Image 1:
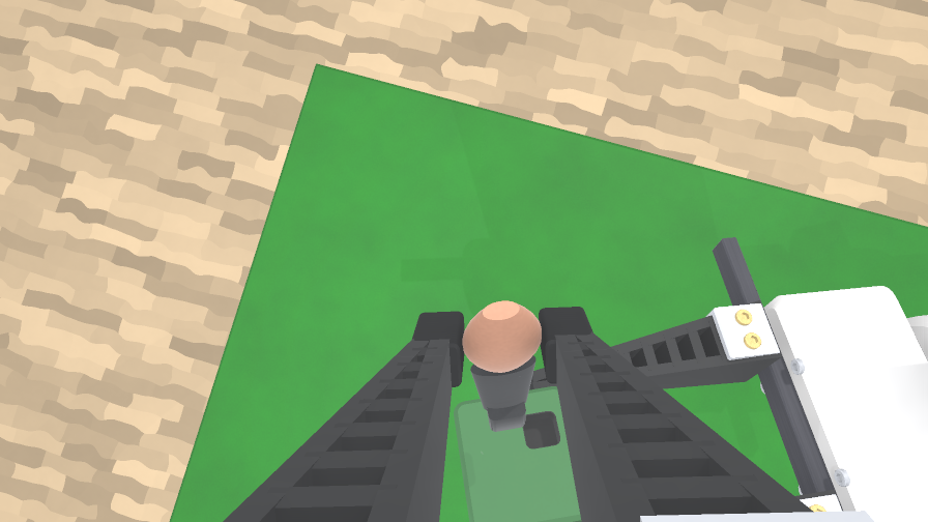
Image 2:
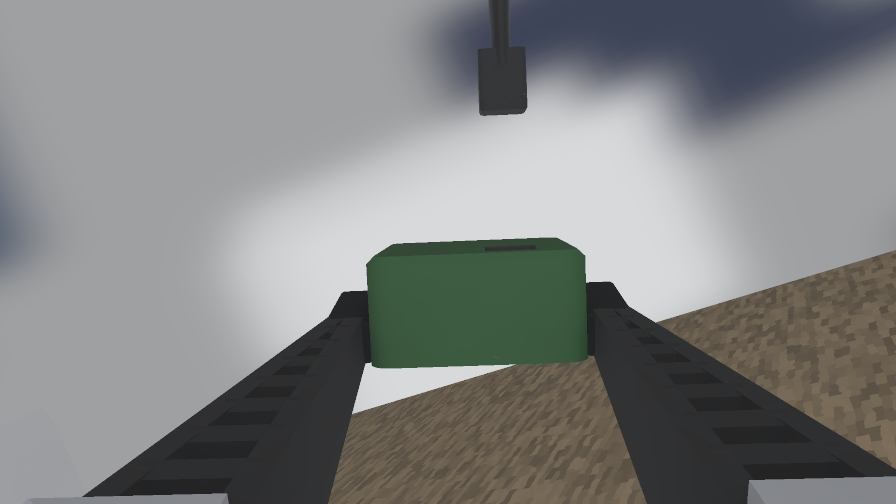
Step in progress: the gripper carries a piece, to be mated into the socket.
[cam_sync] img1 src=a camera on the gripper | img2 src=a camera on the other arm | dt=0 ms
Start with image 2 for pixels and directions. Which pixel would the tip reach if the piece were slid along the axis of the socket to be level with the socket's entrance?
(507, 243)
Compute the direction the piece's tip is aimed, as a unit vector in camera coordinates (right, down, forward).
[0.04, 1.00, 0.09]
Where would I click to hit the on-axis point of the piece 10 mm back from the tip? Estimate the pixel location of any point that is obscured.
(500, 57)
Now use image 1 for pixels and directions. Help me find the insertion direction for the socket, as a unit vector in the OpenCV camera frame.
[0.06, 0.46, 0.89]
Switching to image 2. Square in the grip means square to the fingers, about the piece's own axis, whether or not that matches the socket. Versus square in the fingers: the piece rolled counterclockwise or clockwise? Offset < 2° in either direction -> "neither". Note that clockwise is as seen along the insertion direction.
counterclockwise
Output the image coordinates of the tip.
(502, 112)
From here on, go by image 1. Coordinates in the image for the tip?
(505, 412)
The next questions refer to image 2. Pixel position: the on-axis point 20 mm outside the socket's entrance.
(506, 132)
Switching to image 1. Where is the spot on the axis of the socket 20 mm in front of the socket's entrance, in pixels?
(543, 410)
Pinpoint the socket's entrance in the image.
(540, 429)
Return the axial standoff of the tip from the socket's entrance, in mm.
24.5
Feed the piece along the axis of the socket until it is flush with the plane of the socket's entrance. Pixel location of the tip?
(506, 435)
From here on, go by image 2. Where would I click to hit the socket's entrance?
(510, 247)
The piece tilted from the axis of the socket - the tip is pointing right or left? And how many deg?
0.0°
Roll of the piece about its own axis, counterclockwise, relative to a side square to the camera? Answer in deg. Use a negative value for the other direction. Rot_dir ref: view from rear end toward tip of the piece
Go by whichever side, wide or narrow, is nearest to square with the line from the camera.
3.1
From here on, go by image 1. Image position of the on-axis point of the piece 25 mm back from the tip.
(504, 381)
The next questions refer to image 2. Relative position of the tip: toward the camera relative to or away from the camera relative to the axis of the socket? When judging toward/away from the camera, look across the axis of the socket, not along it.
away
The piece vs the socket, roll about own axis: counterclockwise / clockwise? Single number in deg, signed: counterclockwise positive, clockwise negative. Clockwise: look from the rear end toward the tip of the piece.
0.2
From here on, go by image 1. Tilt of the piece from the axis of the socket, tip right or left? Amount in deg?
0.0°
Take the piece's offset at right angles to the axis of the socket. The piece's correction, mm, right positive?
9.6 mm
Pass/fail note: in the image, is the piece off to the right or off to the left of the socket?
Off to the left
